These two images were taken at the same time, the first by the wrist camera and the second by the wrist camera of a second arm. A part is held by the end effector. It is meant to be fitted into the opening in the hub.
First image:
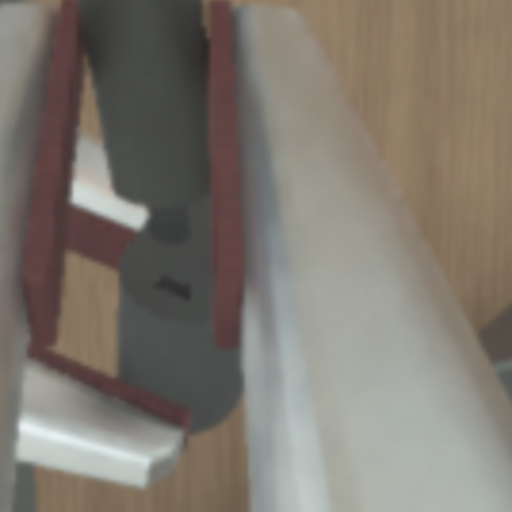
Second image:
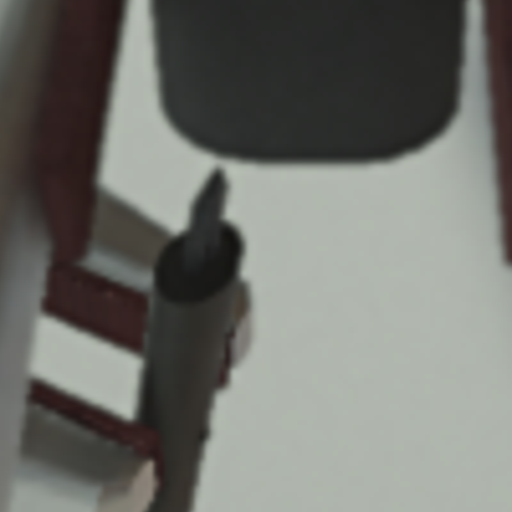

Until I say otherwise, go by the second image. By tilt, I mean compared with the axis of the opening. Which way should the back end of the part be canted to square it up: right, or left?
It should be canted right.

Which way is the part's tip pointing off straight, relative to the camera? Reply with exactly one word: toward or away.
away

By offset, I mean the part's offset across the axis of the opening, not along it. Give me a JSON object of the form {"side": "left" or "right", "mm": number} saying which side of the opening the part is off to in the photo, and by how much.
{"side": "left", "mm": 1}
